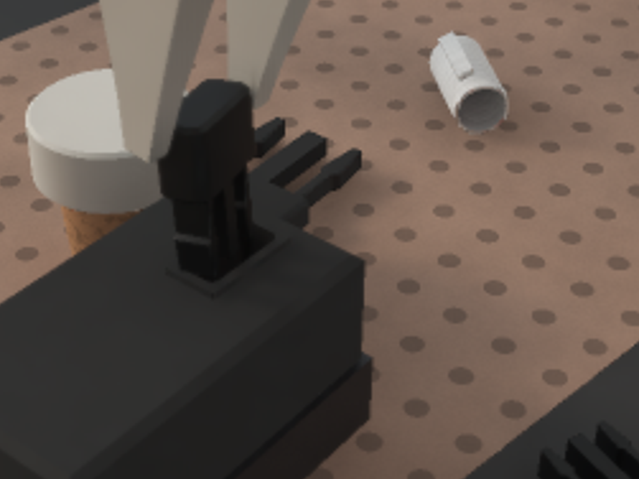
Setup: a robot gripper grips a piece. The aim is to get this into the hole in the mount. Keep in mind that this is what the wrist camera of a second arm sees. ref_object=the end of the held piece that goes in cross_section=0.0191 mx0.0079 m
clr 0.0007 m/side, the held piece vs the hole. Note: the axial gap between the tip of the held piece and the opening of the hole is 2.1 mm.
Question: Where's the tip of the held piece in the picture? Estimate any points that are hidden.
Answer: (217, 252)
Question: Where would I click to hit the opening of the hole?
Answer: (229, 250)
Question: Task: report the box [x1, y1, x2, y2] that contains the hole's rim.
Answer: [178, 219, 279, 284]
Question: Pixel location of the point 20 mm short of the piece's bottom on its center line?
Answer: (208, 162)
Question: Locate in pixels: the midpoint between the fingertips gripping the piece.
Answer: (198, 128)
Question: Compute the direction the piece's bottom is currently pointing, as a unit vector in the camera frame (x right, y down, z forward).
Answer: [0.05, 0.88, 0.48]
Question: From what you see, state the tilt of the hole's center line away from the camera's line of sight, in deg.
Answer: 52.6
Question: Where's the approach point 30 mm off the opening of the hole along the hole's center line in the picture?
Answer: (225, 124)
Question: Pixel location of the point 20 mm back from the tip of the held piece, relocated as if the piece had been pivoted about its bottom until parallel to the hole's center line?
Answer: (214, 168)
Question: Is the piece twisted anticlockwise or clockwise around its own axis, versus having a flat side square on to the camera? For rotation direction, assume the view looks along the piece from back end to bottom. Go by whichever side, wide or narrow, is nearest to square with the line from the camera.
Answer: Clockwise
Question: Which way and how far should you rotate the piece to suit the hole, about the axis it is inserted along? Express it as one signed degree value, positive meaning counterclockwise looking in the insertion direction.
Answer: -14.9°
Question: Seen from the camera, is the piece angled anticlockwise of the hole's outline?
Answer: Yes
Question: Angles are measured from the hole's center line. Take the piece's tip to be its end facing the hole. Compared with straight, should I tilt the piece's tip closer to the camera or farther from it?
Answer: Farther from the camera.
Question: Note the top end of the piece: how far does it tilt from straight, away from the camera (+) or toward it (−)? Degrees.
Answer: 6.9°
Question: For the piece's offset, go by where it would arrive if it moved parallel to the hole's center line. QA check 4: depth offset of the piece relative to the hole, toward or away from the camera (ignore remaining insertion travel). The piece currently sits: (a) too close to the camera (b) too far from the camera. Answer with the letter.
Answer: a
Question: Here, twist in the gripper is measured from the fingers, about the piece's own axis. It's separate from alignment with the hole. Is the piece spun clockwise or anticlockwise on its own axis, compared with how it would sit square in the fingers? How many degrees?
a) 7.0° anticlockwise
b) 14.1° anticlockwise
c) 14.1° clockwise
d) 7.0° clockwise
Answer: b
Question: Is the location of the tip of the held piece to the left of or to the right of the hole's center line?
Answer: Left
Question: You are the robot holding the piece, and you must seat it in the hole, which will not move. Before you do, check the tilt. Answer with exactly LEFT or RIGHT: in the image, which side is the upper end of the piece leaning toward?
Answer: LEFT
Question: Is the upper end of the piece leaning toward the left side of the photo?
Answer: Yes
